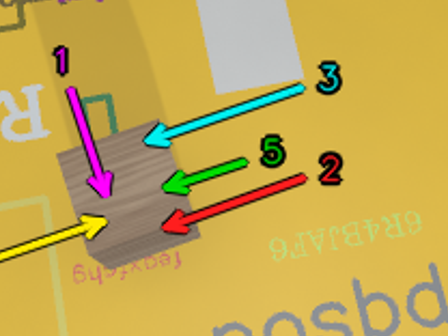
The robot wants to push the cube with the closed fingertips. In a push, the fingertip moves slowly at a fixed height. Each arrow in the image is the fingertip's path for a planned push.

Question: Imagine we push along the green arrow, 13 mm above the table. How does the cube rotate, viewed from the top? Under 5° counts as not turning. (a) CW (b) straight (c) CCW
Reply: b
